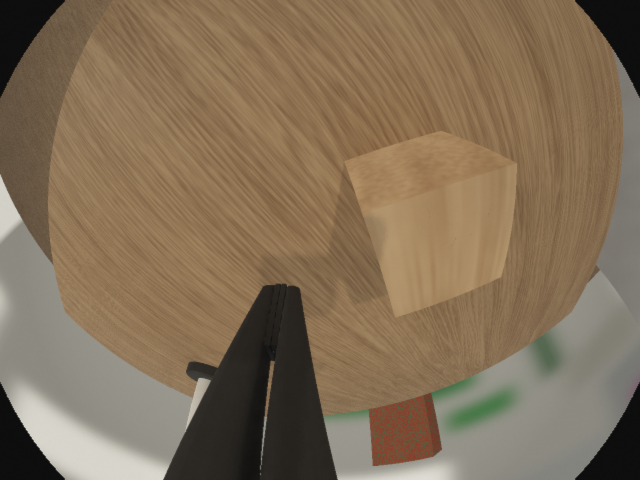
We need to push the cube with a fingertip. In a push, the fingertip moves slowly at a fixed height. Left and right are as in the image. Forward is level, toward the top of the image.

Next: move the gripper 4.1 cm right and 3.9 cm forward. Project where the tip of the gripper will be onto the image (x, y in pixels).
(386, 222)

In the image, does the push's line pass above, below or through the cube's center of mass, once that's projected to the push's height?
Above it

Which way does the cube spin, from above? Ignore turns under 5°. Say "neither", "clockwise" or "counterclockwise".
clockwise
